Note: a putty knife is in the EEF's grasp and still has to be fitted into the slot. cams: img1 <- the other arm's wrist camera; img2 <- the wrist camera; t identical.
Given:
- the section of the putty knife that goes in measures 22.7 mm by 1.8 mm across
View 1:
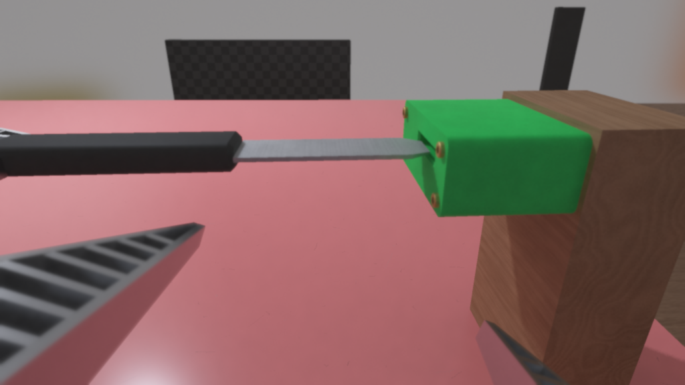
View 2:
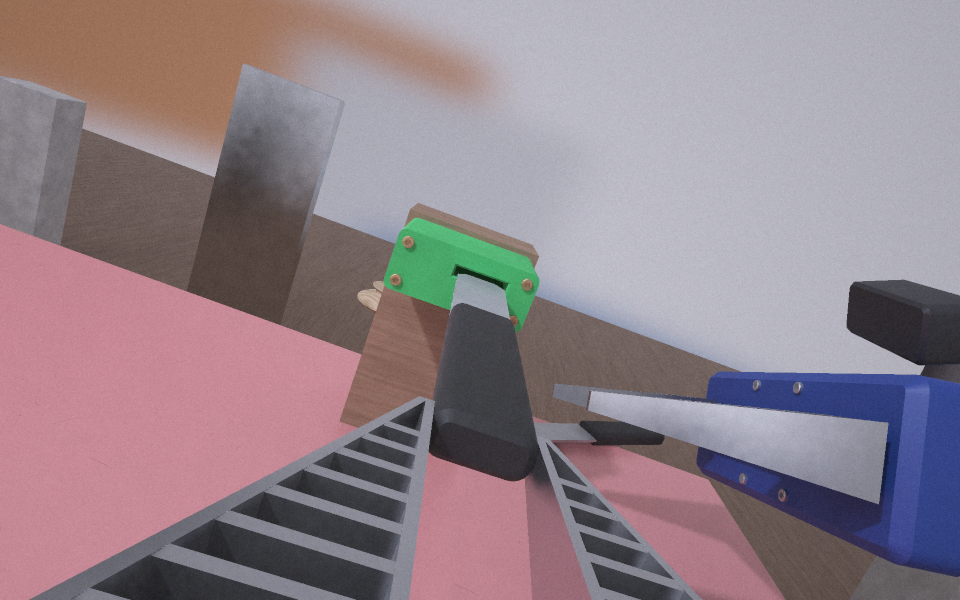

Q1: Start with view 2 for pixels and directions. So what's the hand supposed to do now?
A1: It's lined up and straight, so slide it straight in.
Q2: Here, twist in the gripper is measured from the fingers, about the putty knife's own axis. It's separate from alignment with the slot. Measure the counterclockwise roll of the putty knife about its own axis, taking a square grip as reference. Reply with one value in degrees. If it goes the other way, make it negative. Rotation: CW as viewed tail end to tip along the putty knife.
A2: 0
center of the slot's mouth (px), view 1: (425, 147)
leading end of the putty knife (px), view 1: (425, 147)
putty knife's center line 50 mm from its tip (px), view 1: (298, 149)
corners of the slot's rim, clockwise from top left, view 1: (418, 132), (435, 151), (434, 164), (417, 144)
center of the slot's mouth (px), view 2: (480, 280)
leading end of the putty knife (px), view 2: (480, 280)
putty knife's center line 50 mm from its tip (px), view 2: (480, 307)
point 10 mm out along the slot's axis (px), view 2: (480, 284)
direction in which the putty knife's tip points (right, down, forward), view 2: [0.00, -0.24, 0.97]
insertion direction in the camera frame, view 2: [0.00, -0.24, 0.97]
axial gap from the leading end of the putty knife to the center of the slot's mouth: 0 mm
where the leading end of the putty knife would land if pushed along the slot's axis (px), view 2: (480, 280)
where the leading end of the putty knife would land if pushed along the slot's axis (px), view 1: (425, 147)
